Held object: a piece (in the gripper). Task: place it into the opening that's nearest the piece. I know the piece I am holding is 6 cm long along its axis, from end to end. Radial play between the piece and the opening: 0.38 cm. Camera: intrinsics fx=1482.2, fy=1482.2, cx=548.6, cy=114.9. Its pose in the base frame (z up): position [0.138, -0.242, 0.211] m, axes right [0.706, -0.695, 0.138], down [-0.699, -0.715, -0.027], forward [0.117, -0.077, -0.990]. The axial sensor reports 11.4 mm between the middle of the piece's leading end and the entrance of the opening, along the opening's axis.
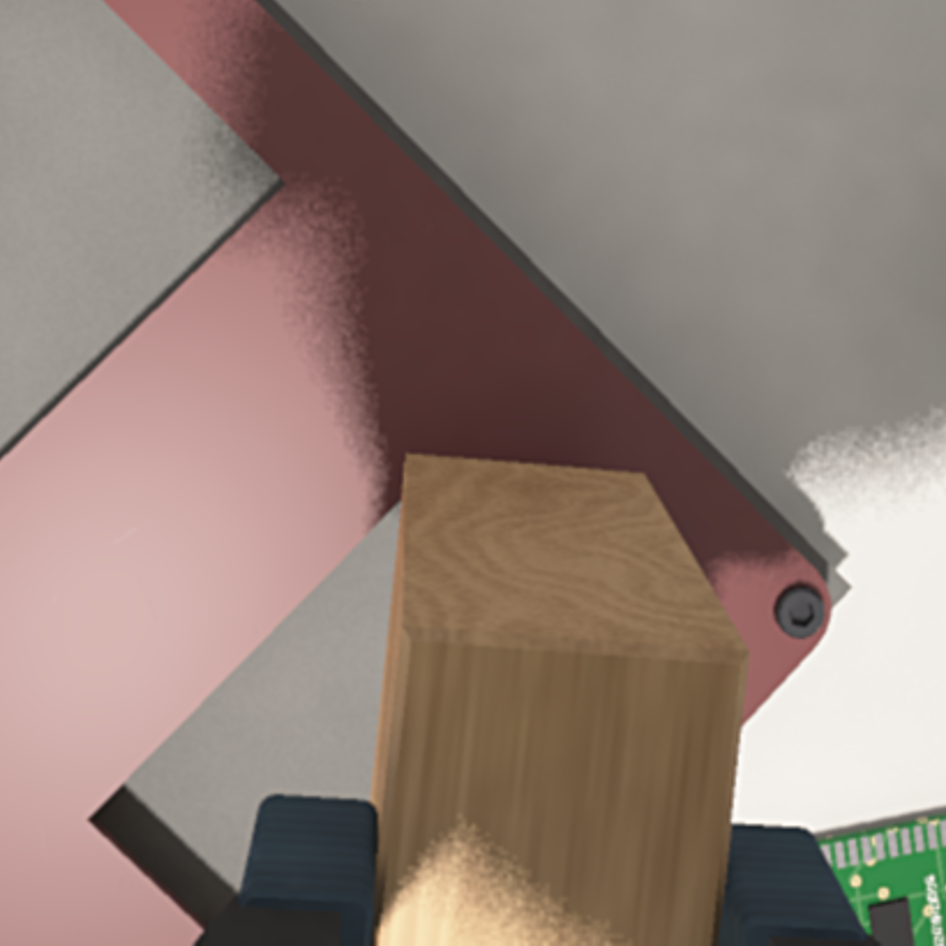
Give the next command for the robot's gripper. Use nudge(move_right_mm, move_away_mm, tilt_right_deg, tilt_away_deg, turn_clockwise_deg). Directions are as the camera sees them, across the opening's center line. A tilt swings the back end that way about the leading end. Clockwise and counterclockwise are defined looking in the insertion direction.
nudge(-18.1, 8.0, 3, -2, 40)
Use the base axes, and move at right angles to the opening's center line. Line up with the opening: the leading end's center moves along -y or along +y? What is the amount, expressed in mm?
+y, 3.9 mm
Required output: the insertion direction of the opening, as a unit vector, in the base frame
[0.00, 0.00, -1.00]
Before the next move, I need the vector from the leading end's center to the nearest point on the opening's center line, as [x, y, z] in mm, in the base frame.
[-19.4, 3.9, 0.0]
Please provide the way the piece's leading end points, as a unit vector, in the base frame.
[0.06, 0.00, -1.00]
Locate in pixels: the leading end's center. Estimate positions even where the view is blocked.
(502, 677)
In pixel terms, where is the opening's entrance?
(364, 738)
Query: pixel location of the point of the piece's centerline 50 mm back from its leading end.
(535, 898)
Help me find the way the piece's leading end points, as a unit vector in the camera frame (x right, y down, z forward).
[-0.09, -0.02, 1.00]
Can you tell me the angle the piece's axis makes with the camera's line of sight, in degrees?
22°
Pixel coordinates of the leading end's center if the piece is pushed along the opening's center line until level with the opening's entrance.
(493, 647)
